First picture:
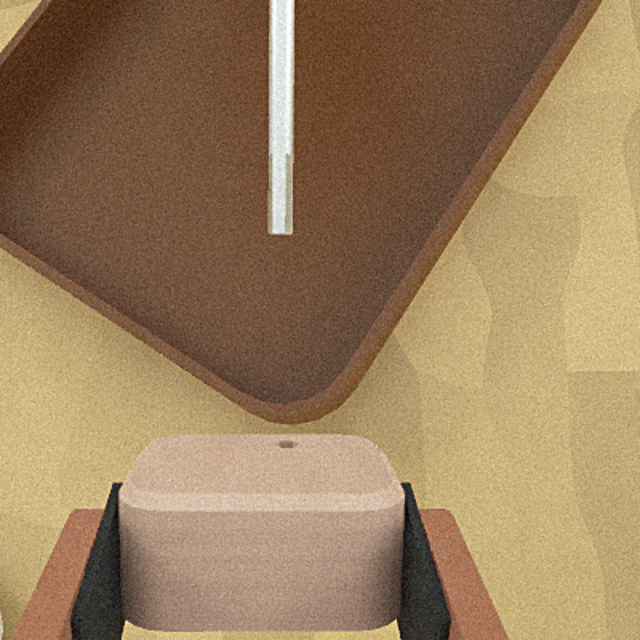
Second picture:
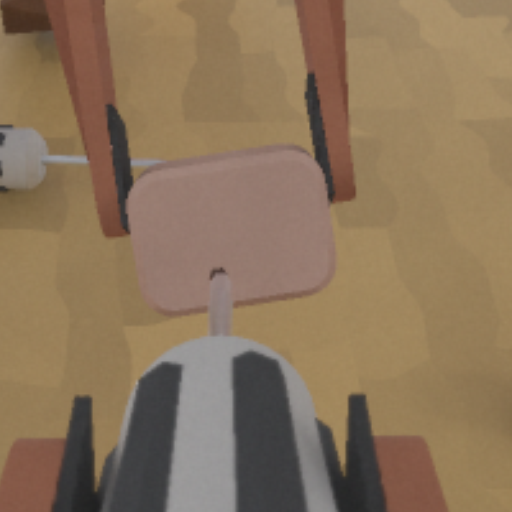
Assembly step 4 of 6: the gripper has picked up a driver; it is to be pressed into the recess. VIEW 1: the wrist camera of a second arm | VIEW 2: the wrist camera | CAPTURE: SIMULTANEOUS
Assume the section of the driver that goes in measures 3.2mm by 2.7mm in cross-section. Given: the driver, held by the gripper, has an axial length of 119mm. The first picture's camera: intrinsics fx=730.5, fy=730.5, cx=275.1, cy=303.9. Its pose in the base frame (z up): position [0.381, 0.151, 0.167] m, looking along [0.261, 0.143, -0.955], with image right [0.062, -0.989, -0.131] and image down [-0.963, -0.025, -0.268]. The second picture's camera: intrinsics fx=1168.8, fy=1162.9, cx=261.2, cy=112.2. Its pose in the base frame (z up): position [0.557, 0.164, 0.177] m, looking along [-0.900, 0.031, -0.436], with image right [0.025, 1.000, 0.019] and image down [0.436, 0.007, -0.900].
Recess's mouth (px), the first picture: x=287, y=444
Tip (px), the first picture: x=280, y=234
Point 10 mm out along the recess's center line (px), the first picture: x=287, y=374
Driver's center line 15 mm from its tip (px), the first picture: x=281, y=114
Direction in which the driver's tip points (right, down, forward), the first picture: [-0.01, 1.00, 0.10]
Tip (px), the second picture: x=220, y=282
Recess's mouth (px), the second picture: x=218, y=276
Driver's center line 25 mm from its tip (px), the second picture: x=220, y=328
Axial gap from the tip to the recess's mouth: 29.3 mm
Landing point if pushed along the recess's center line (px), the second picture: x=221, y=247
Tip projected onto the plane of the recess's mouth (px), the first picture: x=278, y=456

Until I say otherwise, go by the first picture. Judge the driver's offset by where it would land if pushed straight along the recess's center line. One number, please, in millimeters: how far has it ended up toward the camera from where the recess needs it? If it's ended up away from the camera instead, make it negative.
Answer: +5.0 mm

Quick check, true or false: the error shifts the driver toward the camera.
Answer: True

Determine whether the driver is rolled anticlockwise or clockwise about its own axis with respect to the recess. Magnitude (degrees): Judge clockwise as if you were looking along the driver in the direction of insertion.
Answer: Can't tell exactly from this view: somewhere between 18.0° clockwise and 13.0° anticlockwise. A closer look or another angle would help.
